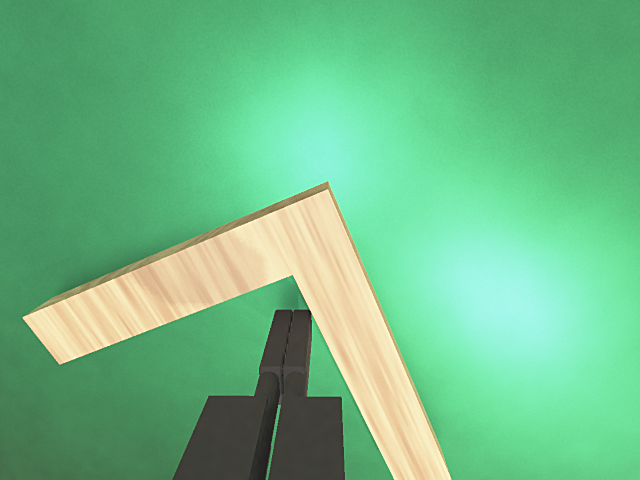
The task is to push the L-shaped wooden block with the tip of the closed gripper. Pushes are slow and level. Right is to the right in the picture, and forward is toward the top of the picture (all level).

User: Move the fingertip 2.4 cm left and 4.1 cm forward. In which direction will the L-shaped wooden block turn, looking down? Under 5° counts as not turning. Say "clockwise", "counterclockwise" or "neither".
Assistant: neither
